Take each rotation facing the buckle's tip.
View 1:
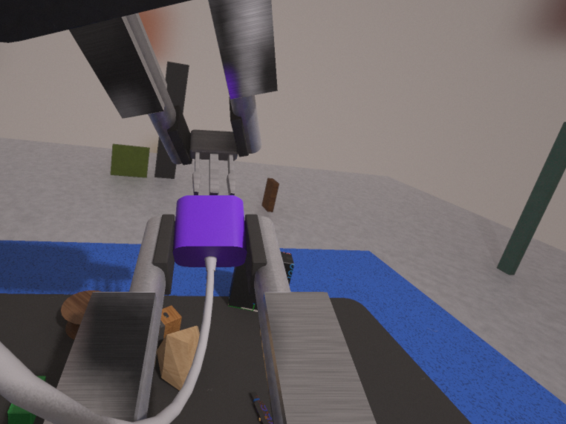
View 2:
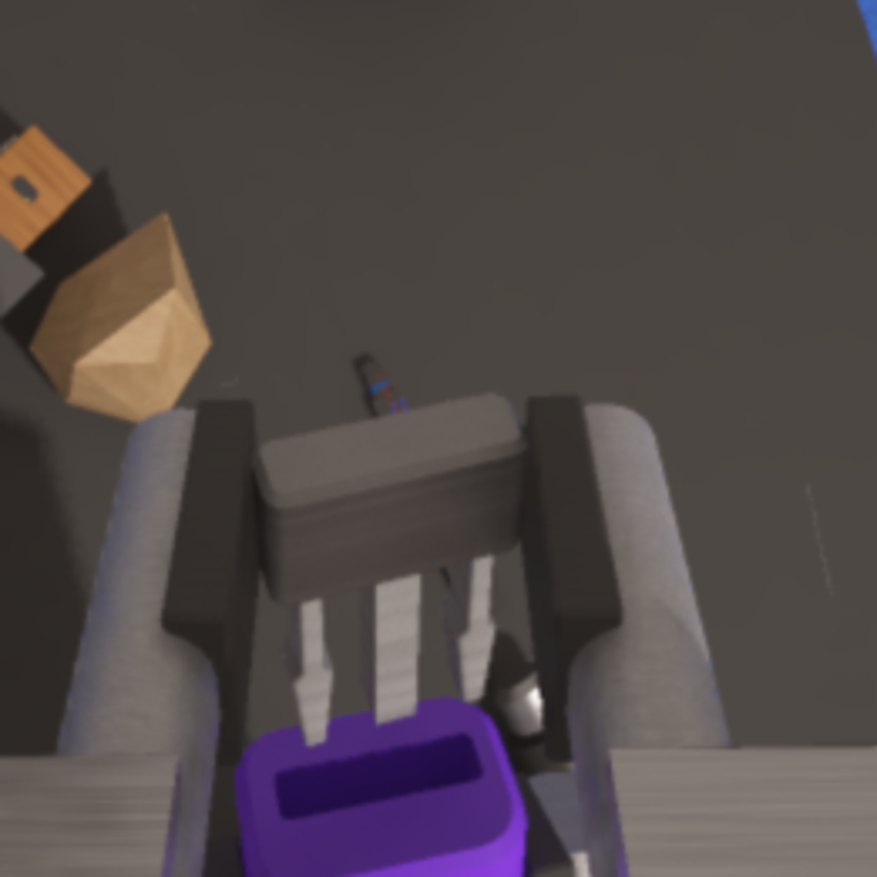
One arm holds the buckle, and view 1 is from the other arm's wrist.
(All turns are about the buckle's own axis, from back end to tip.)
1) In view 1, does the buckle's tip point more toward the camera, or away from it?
Toward
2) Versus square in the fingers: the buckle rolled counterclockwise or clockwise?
Clockwise
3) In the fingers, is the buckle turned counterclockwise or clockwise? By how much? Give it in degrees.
17.5° clockwise
